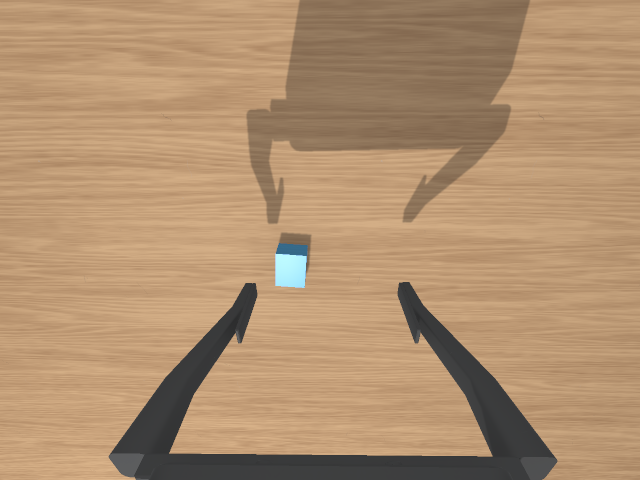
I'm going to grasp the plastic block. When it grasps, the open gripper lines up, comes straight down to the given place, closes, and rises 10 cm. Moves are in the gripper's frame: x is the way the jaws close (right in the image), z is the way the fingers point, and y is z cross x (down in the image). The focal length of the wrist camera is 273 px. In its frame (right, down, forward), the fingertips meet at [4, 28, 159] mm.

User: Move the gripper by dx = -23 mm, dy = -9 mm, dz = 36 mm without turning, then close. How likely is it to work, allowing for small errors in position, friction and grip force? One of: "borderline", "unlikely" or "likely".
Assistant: borderline

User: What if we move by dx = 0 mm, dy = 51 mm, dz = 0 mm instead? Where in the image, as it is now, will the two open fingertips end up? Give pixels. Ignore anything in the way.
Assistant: [266, 349] and [389, 349]

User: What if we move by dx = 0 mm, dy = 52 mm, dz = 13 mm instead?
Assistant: [270, 335] and [385, 335]

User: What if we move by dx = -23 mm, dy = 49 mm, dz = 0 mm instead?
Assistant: [231, 347] and [354, 347]

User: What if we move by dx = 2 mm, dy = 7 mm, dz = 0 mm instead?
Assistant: [262, 298] and [400, 297]
